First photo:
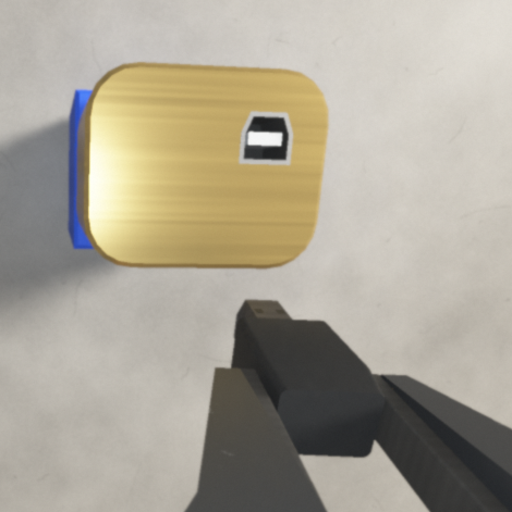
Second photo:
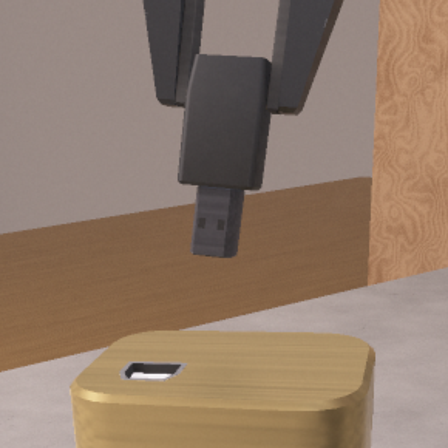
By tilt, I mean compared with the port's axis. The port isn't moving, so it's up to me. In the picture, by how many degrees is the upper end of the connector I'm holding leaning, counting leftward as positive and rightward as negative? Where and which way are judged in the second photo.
-9°
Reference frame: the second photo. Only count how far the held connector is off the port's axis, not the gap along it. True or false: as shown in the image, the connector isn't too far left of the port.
True
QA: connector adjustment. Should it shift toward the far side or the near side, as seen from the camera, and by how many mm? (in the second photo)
Near side, 29.8 mm
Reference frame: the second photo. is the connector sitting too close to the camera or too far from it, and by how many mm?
too far from the camera, 29.8 mm
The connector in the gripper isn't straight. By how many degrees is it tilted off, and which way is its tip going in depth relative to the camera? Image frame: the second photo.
6°, tip toward the camera
